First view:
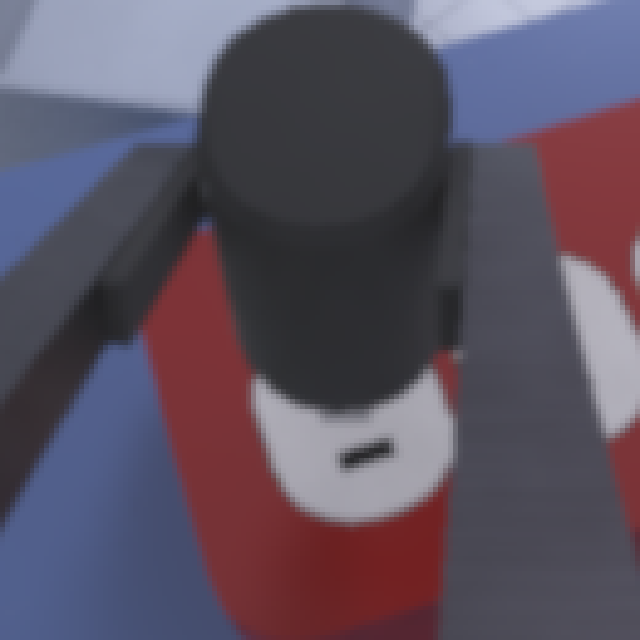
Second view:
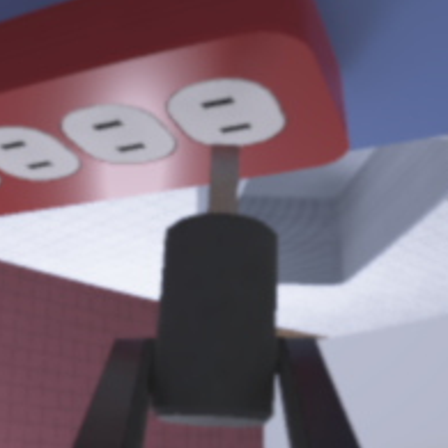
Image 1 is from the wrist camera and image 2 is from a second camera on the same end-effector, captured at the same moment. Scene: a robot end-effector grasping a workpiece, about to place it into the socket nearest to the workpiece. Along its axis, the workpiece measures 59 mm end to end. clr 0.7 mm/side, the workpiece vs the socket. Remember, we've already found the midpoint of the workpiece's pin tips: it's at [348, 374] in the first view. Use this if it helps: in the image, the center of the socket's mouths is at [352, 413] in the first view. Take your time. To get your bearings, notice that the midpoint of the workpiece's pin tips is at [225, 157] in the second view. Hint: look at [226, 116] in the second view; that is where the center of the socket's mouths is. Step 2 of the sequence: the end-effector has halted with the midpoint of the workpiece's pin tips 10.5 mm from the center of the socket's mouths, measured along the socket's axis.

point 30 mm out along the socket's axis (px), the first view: [326, 308]
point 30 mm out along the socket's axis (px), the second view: [229, 236]
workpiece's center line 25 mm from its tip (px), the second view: [220, 261]
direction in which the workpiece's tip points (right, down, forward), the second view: [0.05, -0.89, 0.45]
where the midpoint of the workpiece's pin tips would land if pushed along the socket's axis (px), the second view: [224, 118]
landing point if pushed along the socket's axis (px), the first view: [356, 407]

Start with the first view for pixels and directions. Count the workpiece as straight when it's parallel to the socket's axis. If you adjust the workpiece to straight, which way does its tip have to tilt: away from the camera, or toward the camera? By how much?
Toward the camera, 2 degrees

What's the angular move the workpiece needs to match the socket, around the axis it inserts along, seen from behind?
20 degrees counterclockwise

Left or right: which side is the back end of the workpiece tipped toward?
Right

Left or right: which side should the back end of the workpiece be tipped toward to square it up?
Left
